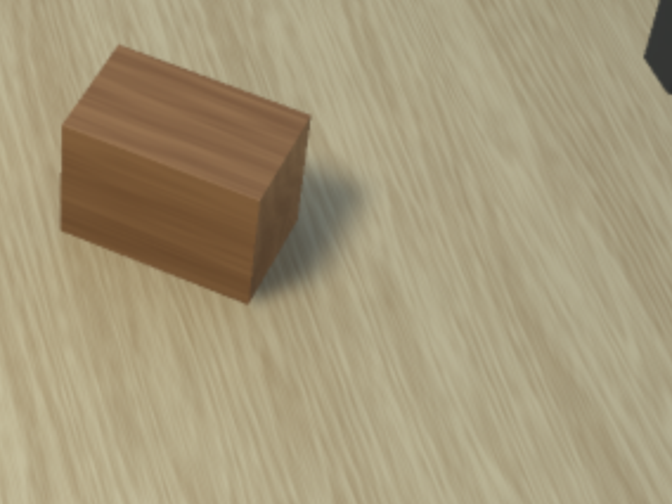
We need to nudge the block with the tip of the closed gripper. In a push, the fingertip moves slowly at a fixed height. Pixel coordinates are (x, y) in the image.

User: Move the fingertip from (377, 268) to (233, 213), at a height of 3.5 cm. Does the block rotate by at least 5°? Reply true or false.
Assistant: true
